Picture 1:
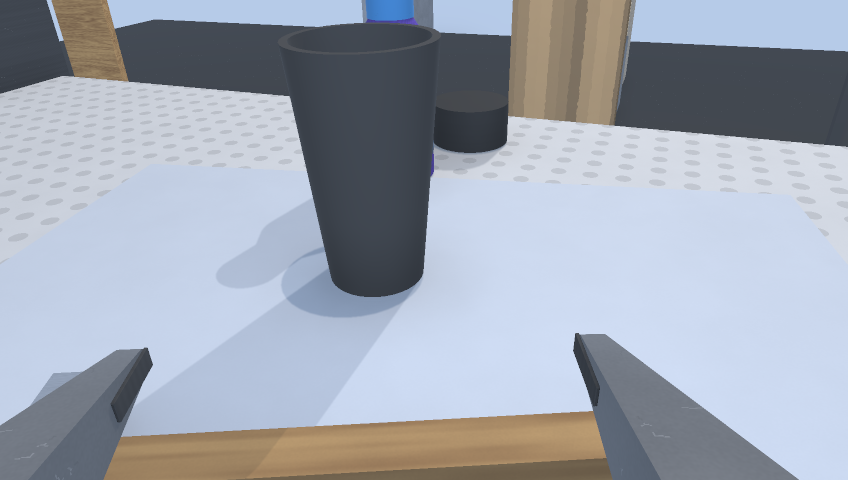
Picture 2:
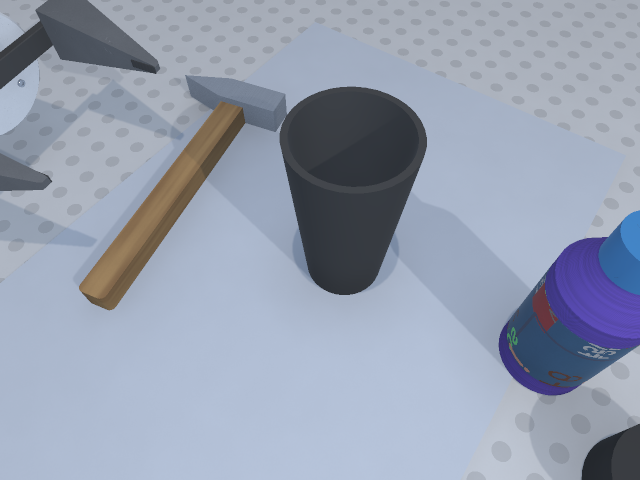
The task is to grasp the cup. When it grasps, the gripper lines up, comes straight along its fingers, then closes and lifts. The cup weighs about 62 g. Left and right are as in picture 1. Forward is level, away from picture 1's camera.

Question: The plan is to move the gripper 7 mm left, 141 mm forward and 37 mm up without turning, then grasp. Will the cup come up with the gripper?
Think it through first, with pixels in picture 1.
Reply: Open fingertips: (250, 50) and (487, 43)
Their height above the table: 107 mm
Way in: clear.
The fingers overlap it by 28 mm from their tips.
Width at the pads: 62 mm
Once gripped, the pads press on it about 5° from head-on.
Weight: about 62 g
Center of mass: (369, 167)
The pads can hold that.
Answer: Yes.
